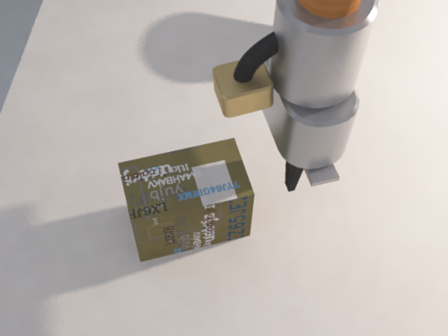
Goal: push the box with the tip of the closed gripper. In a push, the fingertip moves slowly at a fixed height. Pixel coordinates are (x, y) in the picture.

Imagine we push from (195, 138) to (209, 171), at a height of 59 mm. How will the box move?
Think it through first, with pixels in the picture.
In the picture, it goes mostly down.
The center of mass is at (186, 200). Projected to the push's height, it's at (185, 189).
The push's line passes right of the center of mass.
Pushing down, right of the center of mass, turns it clockwise.
Answer: It slides, and turns clockwise by about 20° (seen from above).
